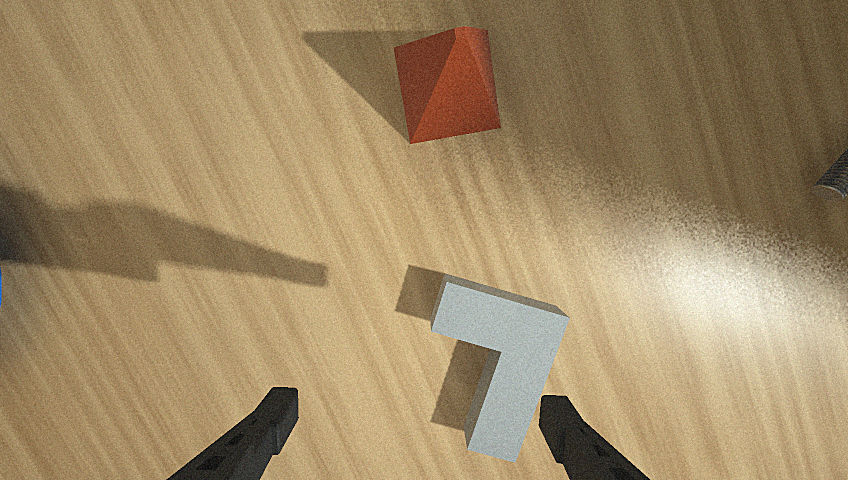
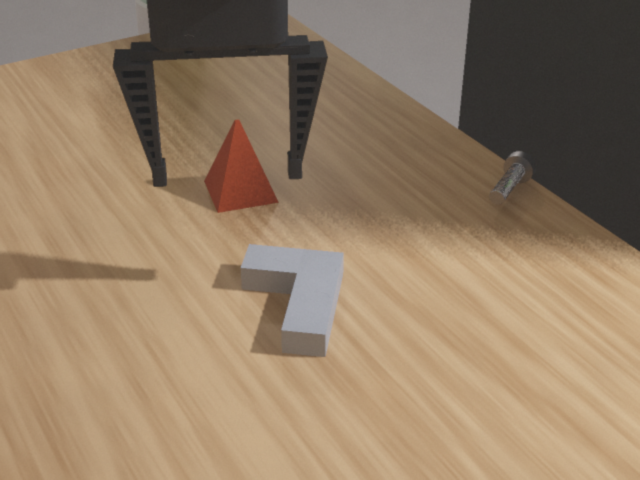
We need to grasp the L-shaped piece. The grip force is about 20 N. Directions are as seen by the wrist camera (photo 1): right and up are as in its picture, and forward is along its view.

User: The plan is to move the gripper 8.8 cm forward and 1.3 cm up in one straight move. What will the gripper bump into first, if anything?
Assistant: The L-shaped piece

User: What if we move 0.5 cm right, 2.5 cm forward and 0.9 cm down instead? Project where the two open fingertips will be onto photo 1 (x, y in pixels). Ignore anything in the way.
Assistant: (335, 394) and (529, 400)

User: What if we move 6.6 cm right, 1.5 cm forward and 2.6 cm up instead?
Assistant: (508, 307) and (718, 313)
